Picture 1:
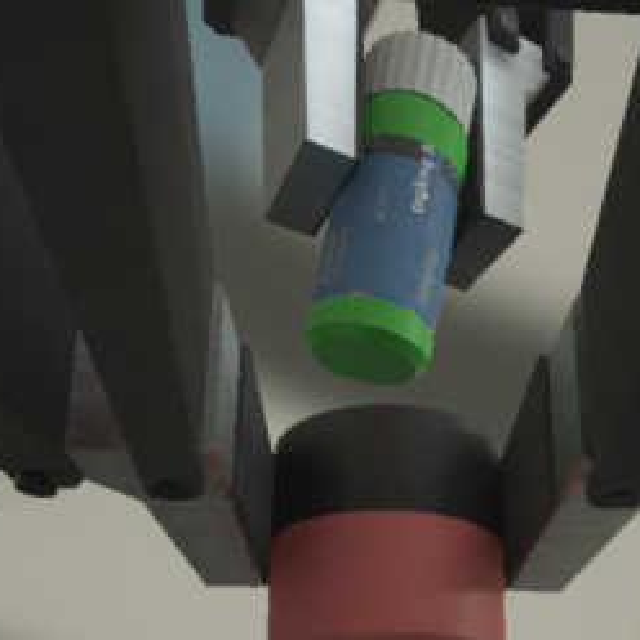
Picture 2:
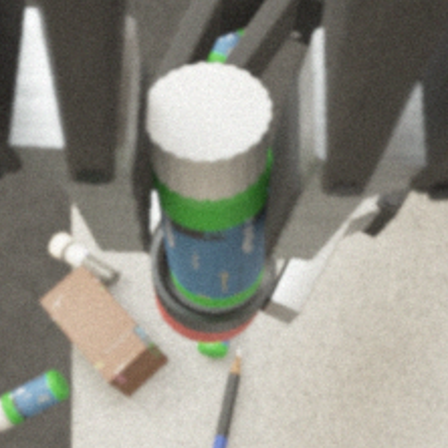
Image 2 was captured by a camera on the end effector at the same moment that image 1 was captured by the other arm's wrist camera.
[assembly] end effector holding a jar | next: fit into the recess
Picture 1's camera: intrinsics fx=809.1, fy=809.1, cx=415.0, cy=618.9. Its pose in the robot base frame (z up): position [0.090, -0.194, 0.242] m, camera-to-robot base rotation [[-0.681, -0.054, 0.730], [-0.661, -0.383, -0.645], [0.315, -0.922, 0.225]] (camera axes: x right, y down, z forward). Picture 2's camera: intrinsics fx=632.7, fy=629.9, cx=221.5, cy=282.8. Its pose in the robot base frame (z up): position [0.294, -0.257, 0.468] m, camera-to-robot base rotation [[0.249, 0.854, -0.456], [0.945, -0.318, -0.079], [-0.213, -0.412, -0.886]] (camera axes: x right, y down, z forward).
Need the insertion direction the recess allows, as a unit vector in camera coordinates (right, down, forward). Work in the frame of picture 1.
[0.01, 0.97, -0.24]

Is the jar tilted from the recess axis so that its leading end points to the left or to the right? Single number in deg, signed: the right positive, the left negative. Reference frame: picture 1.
-10

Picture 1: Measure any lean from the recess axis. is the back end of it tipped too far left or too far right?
right

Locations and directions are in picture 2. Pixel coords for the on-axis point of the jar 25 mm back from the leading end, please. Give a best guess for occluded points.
[214, 218]

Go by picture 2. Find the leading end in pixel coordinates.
[217, 269]

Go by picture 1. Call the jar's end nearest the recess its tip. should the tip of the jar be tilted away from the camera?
no

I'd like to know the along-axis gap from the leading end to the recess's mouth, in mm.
24.5 mm

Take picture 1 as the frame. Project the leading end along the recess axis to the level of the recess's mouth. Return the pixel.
[363, 480]

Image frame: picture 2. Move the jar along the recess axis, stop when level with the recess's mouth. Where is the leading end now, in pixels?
[213, 292]

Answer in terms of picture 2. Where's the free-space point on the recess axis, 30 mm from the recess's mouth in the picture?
[220, 226]

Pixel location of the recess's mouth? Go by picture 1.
[387, 459]

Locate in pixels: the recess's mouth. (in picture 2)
[214, 260]

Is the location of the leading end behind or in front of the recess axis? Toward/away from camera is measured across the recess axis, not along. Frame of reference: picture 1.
behind

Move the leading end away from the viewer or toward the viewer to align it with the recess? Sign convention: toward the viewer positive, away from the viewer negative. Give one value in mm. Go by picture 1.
9.1

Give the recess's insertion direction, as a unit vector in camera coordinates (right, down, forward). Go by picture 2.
[-0.07, 0.26, 0.96]

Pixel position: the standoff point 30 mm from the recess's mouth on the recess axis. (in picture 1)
[388, 309]

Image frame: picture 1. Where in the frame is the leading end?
[364, 362]

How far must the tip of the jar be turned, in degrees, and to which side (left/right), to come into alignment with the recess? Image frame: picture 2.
7 degrees, left
